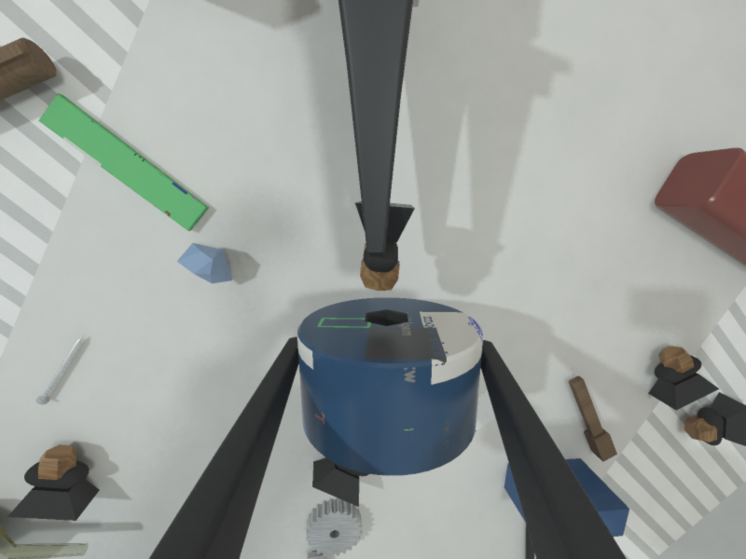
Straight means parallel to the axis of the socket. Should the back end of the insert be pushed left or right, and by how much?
Left, 5°

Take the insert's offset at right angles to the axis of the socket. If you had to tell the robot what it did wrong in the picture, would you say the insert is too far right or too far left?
I'd say it's too far left.

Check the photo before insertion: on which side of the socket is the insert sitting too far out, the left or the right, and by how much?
The left, 3.5 mm

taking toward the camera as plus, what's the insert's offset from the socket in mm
-3.6 mm

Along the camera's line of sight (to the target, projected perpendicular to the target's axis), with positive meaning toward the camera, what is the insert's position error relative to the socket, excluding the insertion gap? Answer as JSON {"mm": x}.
{"mm": -3.6}

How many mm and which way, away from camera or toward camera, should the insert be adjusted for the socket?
3.6 mm toward the camera.
